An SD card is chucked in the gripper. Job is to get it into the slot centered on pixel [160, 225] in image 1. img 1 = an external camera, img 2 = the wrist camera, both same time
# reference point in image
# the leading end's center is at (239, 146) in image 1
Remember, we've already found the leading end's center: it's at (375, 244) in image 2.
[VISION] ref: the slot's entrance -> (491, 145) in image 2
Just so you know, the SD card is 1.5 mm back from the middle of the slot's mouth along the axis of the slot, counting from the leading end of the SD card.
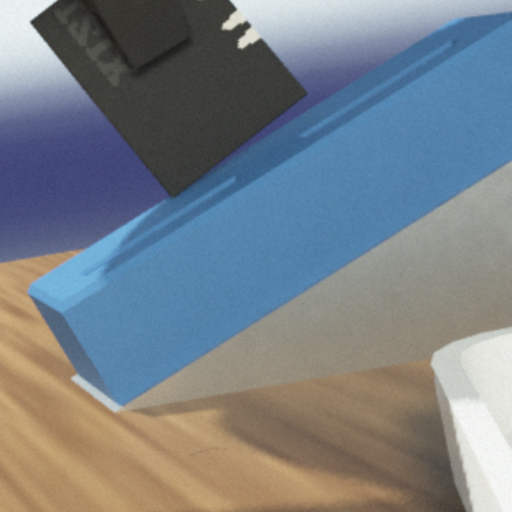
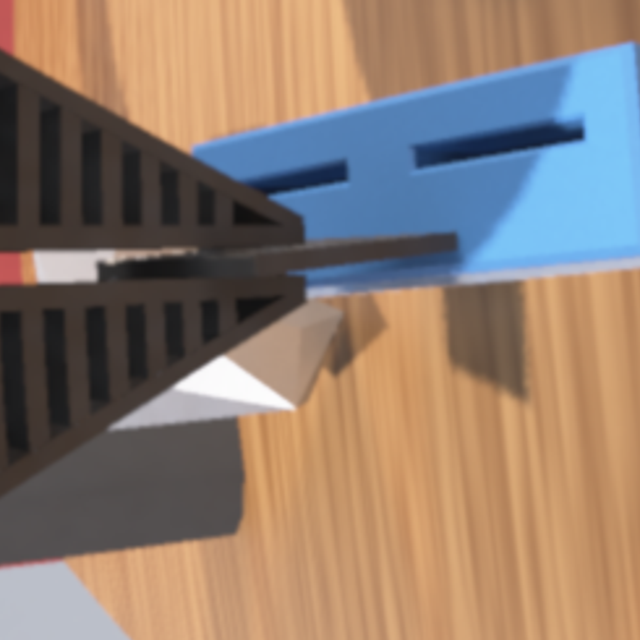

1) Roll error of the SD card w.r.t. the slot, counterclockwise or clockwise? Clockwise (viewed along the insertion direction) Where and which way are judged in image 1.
clockwise

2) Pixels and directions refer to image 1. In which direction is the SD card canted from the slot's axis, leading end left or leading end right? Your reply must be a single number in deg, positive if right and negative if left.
7

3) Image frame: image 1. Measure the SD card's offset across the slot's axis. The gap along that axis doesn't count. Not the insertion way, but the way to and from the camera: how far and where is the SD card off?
13.3 mm too far from the camera

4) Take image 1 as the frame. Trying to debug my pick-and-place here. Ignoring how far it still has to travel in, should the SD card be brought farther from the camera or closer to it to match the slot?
Closer

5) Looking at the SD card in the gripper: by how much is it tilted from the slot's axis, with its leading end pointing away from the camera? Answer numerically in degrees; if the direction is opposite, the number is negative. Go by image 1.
-2

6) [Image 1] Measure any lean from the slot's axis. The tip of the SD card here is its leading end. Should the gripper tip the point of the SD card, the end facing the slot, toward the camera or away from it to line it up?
Away from it

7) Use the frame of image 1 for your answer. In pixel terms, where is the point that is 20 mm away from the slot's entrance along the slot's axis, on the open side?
(81, 99)

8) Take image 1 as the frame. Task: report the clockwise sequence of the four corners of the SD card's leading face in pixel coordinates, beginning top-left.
(171, 197), (303, 94), (308, 93), (174, 198)

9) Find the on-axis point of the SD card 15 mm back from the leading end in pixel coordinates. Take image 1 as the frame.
(171, 62)

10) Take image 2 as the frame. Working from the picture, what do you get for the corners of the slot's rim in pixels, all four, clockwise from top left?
(410, 149), (580, 117), (582, 140), (412, 170)

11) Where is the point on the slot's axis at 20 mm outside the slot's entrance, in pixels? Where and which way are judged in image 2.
(358, 137)

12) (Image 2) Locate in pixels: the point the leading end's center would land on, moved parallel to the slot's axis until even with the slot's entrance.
(384, 244)

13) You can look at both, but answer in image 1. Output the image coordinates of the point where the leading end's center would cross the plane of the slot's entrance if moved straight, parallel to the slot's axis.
(245, 155)
